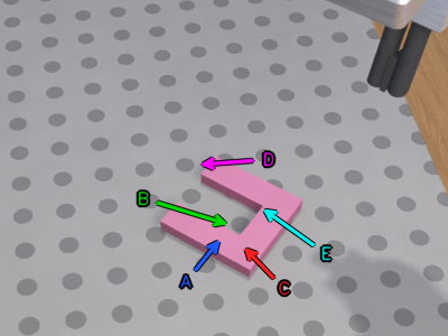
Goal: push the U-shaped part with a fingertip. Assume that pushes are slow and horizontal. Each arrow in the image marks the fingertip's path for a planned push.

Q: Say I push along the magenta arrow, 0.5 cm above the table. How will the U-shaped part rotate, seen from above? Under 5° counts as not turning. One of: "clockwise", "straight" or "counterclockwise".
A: counterclockwise
